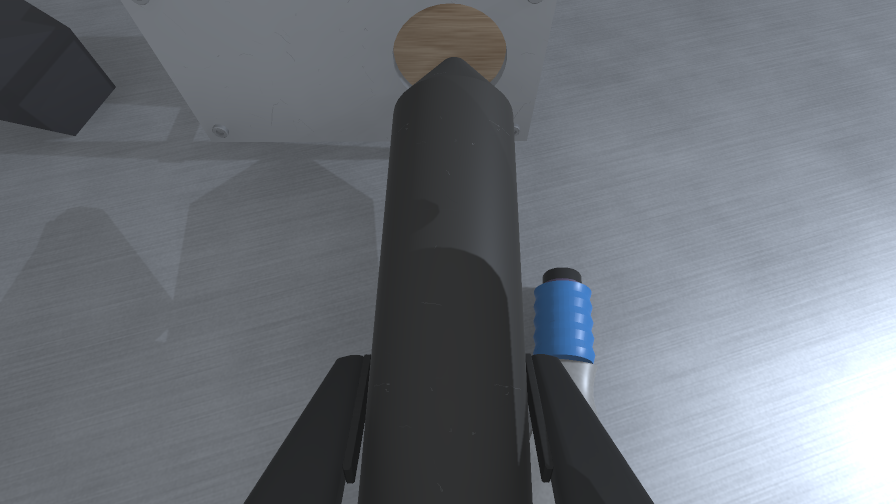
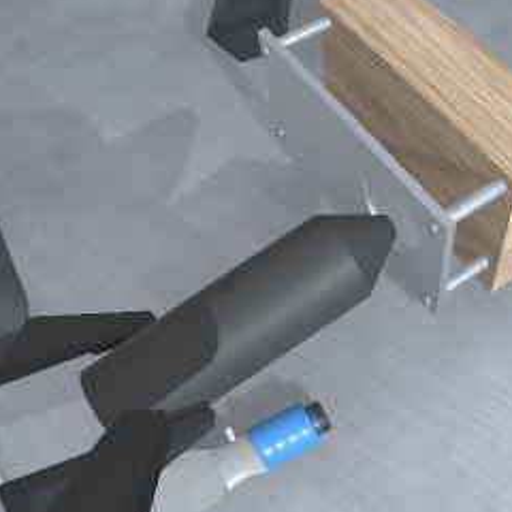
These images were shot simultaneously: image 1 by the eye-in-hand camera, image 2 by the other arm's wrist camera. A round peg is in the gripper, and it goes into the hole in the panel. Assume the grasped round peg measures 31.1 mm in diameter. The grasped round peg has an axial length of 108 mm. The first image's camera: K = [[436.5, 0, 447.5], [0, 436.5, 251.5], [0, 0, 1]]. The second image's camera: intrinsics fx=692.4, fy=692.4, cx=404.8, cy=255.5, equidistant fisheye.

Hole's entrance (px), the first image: [449, 60]
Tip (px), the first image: [454, 68]
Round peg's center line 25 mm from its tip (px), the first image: [452, 141]
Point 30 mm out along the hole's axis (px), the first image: [450, 139]
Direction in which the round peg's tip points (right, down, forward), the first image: [0.02, -0.91, 0.40]
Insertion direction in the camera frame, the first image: [0.00, -0.86, 0.51]
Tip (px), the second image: [390, 224]
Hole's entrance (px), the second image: [390, 216]
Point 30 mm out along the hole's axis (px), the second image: [312, 264]
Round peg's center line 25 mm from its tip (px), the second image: [325, 266]
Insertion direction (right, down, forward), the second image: [0.80, -0.51, 0.33]
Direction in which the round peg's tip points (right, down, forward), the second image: [0.81, -0.55, 0.22]
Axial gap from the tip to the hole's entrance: 1.0 mm
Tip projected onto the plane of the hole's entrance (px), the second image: [392, 222]
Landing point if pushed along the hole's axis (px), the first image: [454, 65]
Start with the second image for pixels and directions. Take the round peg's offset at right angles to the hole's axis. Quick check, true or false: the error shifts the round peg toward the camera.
False
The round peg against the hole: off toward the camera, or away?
away
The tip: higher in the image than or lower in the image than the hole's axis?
Lower
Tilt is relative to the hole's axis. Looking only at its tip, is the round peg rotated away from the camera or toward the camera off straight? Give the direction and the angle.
Toward the camera, 6.5°
